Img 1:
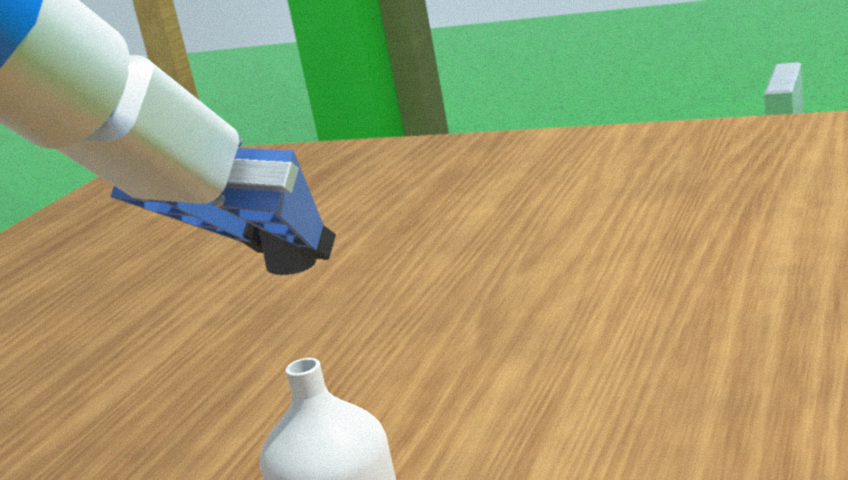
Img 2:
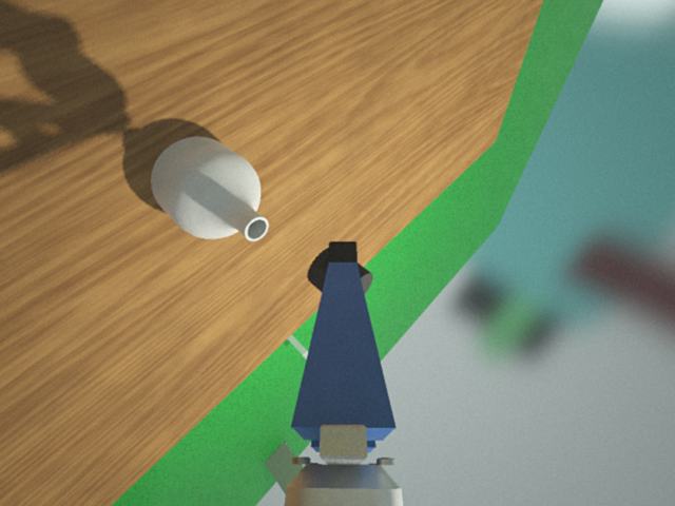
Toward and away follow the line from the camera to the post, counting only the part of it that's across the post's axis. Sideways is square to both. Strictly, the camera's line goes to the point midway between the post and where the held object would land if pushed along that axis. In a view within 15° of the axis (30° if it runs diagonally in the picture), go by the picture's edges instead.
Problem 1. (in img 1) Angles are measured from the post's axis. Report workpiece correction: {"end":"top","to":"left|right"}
{"end":"top","to":"left"}
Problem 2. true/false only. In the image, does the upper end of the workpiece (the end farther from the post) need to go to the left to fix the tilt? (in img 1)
true
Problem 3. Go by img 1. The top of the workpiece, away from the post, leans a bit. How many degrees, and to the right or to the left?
3° to the right
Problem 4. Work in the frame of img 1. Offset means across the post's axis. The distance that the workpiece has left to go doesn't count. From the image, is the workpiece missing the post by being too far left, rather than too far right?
No
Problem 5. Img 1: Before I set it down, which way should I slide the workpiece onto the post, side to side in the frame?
Left
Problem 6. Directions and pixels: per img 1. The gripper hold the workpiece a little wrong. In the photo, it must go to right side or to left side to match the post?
Left side
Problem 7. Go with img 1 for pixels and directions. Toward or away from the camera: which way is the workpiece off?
Away from the camera
